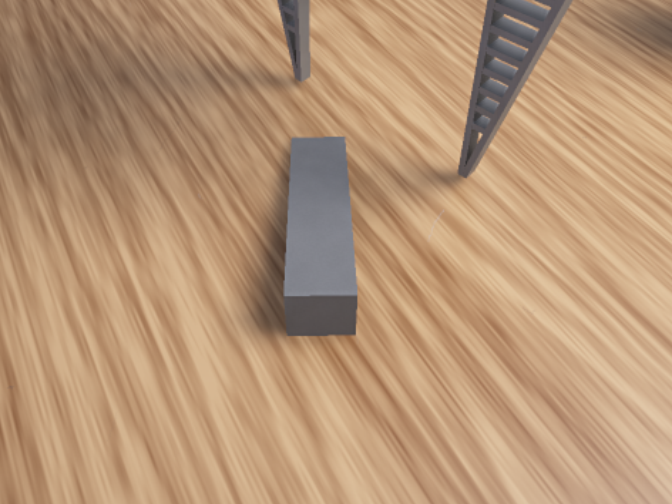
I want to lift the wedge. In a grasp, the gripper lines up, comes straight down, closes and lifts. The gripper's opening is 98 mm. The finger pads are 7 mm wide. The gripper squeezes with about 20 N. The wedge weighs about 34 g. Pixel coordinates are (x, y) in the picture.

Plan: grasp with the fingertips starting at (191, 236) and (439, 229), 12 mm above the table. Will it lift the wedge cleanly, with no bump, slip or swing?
Yes.
